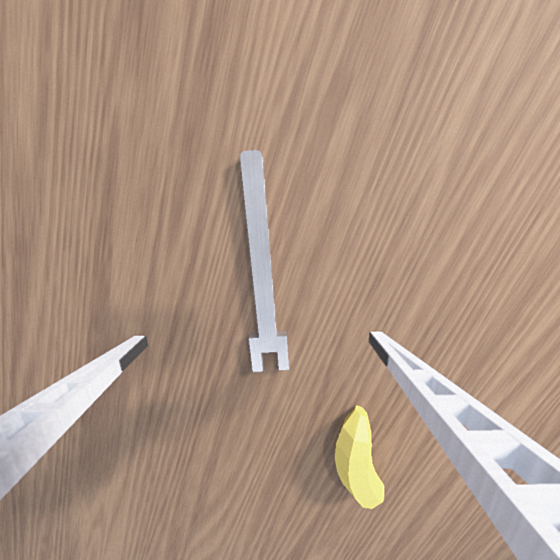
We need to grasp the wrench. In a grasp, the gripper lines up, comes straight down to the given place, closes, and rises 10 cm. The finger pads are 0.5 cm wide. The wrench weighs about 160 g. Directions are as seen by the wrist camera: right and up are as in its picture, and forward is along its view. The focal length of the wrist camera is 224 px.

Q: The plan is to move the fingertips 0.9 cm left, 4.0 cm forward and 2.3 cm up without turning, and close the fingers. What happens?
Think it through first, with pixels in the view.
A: Open fingertips: (170, 286) and (328, 284)
Their height above the table: 3.0 cm
Way in: clear.
Between the pads: nothing. They close 2.2 cm short of it.
Answer: The fingers miss it, and close on air.
